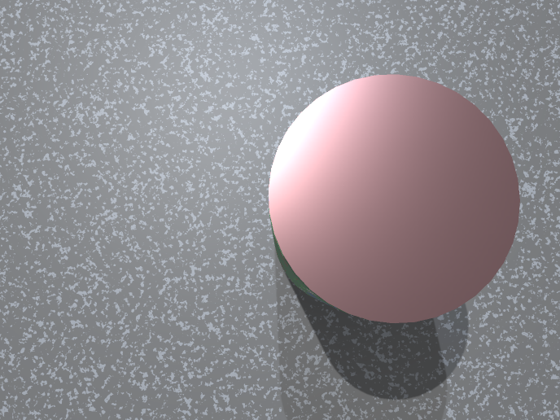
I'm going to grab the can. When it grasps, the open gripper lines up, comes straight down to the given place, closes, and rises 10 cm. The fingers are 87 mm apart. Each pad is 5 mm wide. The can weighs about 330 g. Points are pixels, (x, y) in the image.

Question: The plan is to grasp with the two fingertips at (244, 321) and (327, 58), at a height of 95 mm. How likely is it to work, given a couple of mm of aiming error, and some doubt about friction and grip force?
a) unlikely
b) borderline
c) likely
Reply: a
